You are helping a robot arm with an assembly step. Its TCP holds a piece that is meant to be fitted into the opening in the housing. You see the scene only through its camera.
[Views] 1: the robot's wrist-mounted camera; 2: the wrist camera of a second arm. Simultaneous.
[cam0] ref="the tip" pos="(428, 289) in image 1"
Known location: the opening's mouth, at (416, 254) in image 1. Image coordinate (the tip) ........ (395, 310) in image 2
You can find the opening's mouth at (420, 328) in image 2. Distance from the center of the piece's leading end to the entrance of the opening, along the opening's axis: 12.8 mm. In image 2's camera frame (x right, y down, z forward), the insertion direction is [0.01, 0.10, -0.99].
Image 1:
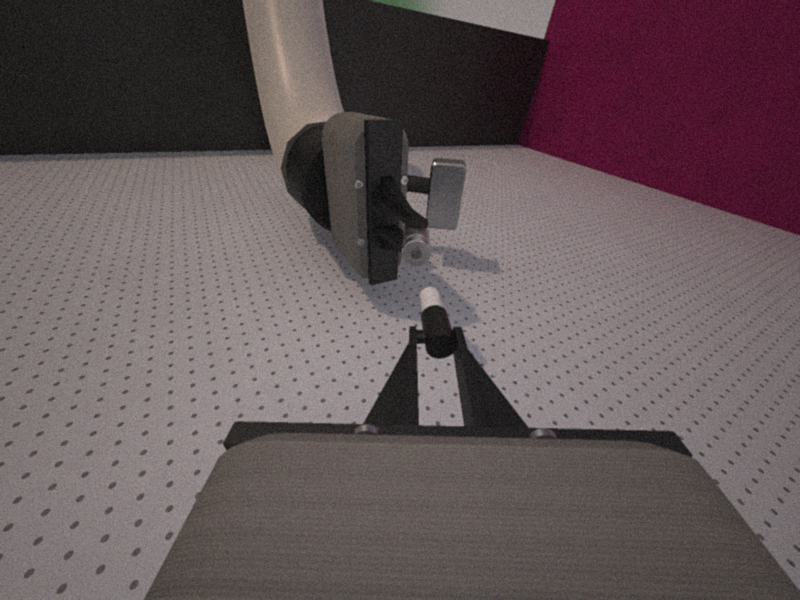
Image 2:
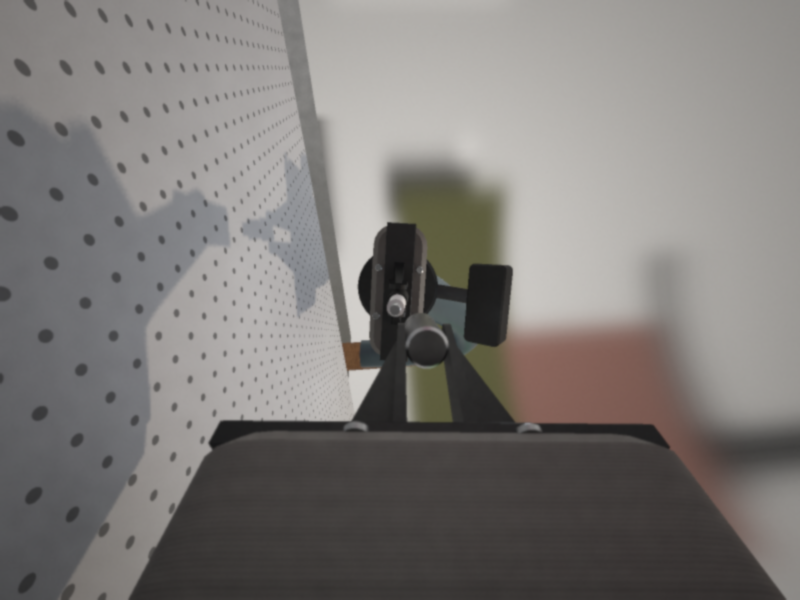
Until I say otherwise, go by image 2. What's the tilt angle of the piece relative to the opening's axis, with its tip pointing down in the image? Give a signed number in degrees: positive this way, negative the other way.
+4
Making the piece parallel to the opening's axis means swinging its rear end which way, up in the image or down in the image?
Down
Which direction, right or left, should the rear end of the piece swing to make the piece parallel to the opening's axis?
Left
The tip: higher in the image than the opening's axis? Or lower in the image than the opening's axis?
Higher
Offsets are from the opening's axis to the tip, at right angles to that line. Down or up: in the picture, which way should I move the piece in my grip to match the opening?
down
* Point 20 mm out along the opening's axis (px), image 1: (416, 276)
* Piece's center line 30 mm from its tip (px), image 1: (437, 332)
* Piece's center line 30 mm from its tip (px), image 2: (398, 298)
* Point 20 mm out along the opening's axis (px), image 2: (417, 320)
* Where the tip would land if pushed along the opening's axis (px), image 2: (394, 314)
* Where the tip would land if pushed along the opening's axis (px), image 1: (427, 274)
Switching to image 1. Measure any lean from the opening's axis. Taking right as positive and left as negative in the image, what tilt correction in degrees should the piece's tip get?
4°
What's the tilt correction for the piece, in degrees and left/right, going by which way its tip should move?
4° right
